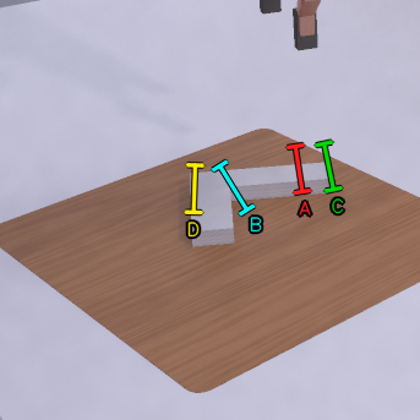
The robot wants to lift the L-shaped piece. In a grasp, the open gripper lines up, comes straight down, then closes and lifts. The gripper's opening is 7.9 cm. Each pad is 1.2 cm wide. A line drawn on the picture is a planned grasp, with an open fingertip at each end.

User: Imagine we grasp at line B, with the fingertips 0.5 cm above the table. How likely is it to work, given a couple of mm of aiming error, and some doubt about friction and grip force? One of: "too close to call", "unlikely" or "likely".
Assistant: likely
